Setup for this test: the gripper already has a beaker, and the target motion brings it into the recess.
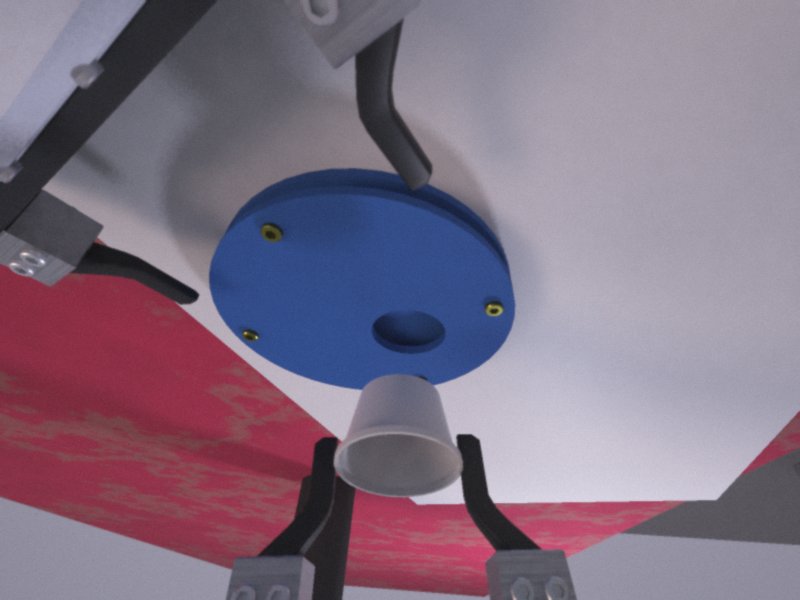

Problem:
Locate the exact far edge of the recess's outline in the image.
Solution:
[406, 353]

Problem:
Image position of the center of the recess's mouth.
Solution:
[408, 333]

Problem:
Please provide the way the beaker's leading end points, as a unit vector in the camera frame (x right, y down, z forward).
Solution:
[0.03, -0.63, 0.77]

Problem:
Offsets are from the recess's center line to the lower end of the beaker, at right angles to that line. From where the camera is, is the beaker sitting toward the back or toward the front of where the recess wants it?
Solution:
front

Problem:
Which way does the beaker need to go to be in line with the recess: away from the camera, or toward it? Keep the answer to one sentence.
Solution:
It needs to go away from the camera.

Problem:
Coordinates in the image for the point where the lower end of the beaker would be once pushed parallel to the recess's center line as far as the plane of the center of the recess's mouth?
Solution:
[405, 327]

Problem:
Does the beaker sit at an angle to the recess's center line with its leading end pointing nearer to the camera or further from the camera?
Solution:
further

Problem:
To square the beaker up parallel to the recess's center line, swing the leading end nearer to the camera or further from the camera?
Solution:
nearer

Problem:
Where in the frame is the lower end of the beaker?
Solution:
[400, 400]

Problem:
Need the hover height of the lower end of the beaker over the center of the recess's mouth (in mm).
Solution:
32
